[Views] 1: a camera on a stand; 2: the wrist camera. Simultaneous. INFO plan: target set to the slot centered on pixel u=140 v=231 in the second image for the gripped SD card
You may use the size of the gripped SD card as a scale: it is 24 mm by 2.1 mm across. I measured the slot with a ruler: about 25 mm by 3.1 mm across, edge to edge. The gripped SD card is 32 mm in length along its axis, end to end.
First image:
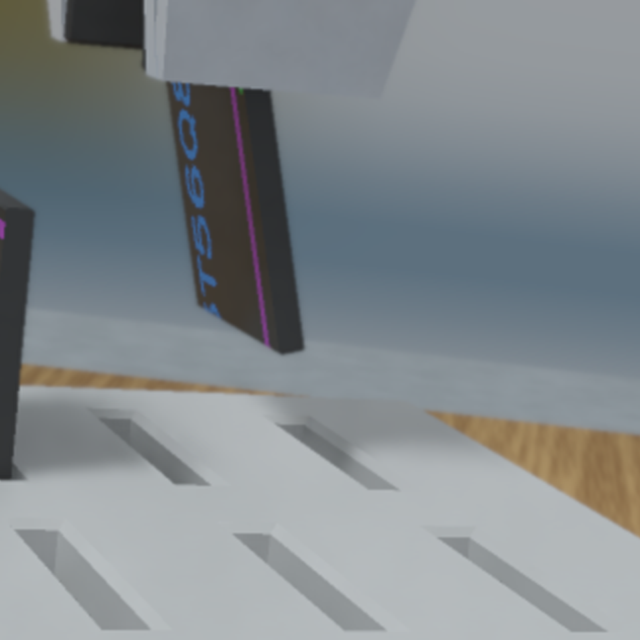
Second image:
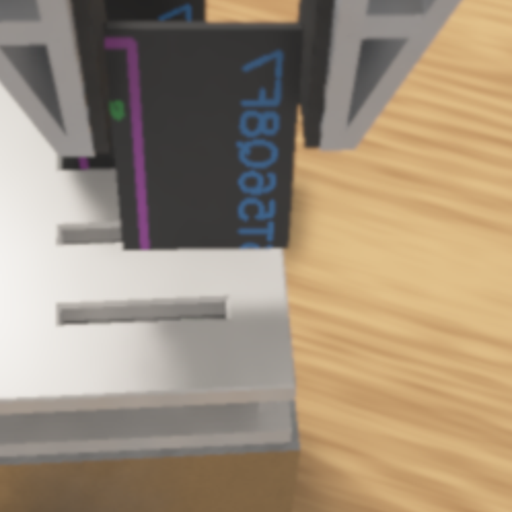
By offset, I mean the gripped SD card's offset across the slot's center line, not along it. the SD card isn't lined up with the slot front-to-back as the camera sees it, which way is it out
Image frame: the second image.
forward, toward the camera
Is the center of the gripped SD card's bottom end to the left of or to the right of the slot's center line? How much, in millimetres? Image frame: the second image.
Right, 9.5 mm
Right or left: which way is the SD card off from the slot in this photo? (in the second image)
It's off to the right.
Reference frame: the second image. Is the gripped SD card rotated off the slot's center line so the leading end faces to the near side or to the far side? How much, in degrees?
Near side, 14°
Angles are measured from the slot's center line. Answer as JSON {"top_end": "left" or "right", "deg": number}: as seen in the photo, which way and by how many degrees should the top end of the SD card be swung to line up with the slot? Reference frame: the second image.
{"top_end": "left", "deg": 2}
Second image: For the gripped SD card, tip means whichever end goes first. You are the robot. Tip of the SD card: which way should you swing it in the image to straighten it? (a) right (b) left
a
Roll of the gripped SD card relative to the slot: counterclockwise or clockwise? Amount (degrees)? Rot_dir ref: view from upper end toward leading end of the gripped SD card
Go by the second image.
Clockwise, 1°
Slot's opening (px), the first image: [155, 445]
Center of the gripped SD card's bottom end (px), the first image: [248, 328]
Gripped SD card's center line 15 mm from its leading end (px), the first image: [224, 146]
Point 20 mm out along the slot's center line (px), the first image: [180, 188]
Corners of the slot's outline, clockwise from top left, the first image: [95, 410], [131, 411], [221, 484], [180, 483]
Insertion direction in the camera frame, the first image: [-0.11, 0.98, 0.15]
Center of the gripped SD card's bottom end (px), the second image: [205, 246]
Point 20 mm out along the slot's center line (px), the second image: [129, 133]
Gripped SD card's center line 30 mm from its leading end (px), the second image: [204, 41]
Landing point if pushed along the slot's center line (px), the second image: [206, 280]
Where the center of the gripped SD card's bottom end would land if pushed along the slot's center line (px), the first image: [239, 421]
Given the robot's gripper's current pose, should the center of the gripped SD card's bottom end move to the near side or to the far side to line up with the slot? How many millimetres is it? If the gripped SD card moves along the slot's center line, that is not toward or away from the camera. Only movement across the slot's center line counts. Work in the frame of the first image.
Near side, 12.3 mm
